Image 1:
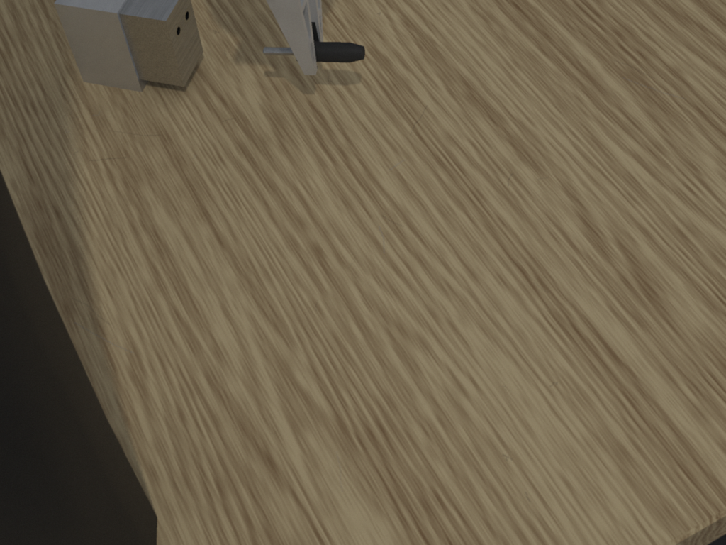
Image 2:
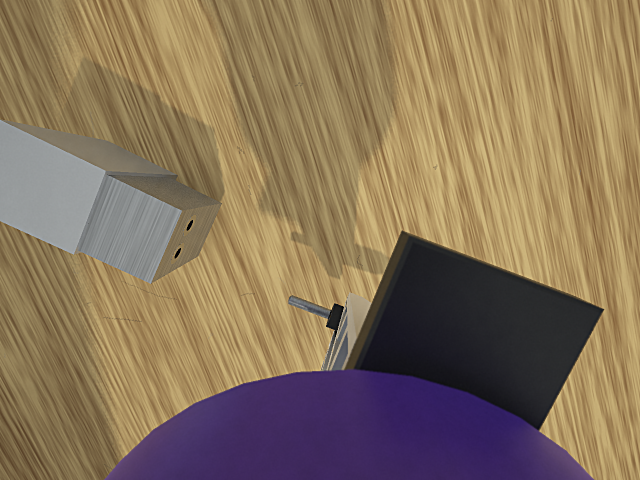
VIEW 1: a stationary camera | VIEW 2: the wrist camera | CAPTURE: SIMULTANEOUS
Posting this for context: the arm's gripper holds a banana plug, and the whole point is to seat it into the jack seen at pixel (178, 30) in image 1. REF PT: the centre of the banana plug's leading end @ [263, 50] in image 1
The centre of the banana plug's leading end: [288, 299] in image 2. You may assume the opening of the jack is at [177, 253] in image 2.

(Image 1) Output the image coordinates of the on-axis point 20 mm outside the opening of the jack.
[214, 36]
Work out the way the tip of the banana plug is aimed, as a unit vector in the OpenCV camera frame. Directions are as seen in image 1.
[-0.97, -0.06, 0.22]
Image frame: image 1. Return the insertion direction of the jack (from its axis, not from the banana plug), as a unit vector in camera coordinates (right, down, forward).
[-0.96, -0.19, 0.22]
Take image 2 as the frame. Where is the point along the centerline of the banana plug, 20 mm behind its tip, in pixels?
[335, 316]
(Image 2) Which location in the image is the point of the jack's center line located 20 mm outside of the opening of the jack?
[226, 276]
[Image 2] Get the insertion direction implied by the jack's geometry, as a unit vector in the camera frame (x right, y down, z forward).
[-0.89, -0.44, -0.09]
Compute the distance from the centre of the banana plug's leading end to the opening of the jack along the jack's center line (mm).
45.8 mm
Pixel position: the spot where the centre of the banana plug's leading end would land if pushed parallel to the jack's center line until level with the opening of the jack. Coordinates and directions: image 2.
[183, 249]
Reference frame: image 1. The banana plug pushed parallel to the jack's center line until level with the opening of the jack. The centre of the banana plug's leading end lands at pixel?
[180, 37]
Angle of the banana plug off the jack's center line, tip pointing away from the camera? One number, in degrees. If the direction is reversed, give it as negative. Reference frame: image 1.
-1
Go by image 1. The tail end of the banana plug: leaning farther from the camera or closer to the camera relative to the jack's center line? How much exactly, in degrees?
Farther, 1°
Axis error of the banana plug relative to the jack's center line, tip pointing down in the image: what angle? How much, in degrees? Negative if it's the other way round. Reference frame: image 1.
7
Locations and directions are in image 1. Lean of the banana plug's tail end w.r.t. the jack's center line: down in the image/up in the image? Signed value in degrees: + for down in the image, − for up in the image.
-7
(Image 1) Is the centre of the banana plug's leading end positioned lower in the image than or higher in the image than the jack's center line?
Lower
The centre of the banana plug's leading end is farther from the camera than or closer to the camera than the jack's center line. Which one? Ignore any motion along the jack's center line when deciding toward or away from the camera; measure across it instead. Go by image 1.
Farther
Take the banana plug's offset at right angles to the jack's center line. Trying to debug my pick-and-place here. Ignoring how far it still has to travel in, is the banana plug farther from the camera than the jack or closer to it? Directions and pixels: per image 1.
Farther
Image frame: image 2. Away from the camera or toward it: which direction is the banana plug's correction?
Toward the camera.
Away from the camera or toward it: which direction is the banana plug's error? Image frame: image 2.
Away from the camera.
